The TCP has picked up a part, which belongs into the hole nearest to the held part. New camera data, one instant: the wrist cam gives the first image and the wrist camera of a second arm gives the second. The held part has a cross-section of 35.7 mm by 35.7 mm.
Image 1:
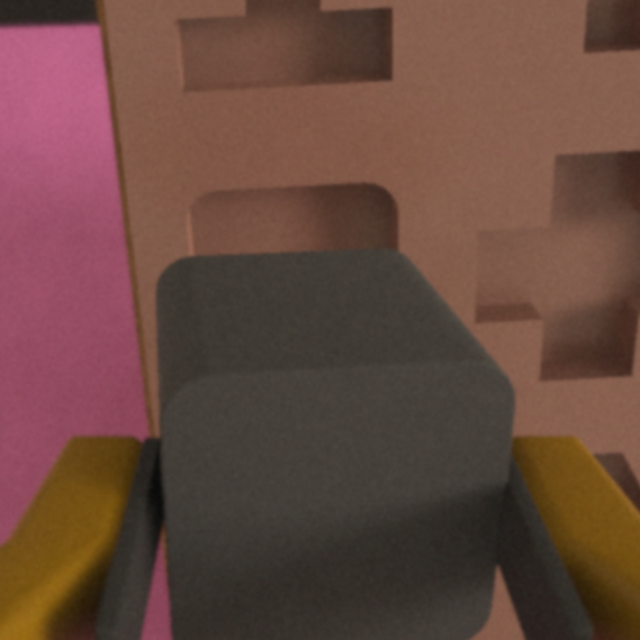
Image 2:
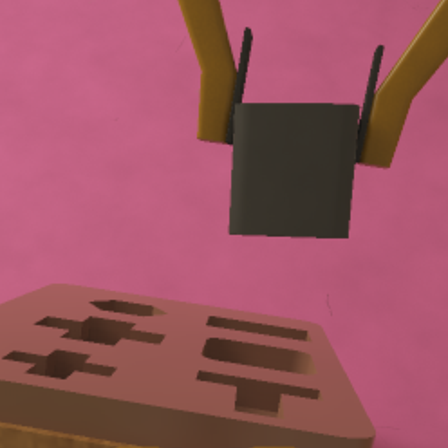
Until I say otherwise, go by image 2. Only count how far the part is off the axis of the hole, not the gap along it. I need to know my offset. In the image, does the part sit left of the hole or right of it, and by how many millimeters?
Right of it, 2.6 mm
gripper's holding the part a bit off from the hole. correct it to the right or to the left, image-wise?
to the left
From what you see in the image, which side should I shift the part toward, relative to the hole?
The left
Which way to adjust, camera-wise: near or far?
Far.
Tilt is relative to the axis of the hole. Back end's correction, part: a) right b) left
a
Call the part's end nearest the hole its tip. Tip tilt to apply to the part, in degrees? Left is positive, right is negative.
+6°
